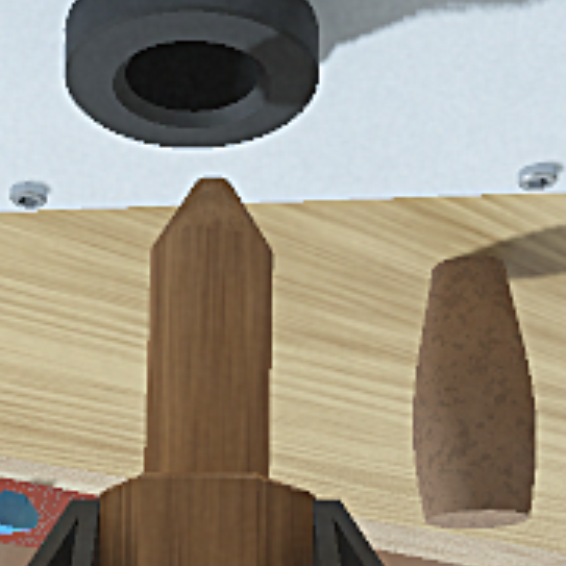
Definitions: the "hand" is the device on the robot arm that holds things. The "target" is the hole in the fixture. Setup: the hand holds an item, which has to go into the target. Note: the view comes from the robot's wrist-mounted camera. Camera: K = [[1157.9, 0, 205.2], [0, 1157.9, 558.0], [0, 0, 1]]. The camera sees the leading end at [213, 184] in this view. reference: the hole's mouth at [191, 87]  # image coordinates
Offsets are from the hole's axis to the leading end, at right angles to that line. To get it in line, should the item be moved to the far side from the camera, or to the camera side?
To the camera side, 3 mm.
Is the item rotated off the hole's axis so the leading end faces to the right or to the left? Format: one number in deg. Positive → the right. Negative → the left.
1.3
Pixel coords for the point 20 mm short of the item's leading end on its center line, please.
[208, 377]
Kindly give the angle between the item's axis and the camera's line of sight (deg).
65.1
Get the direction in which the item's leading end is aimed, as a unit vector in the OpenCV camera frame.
[0.02, -0.99, 0.12]
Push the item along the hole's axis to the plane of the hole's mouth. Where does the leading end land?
[213, 104]
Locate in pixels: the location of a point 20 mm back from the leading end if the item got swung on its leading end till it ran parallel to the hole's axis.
[213, 376]
